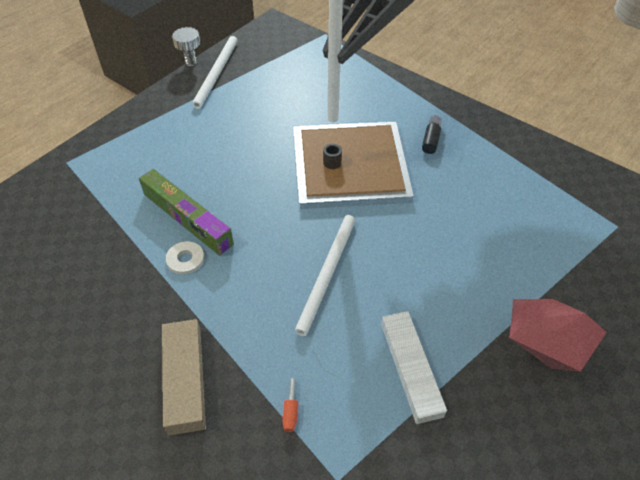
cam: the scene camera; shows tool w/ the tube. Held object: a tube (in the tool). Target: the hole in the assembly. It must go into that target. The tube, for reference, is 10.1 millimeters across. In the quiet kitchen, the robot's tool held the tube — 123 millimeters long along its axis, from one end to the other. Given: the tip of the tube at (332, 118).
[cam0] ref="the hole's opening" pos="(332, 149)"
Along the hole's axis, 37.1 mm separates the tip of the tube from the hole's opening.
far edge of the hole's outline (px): (332, 145)
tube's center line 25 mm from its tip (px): (333, 95)
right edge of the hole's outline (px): (339, 149)
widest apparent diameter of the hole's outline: 13 px
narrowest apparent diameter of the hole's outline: 9 px
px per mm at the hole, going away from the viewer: 0.7
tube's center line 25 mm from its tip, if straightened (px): (333, 95)
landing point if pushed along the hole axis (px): (332, 149)
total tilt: 0°
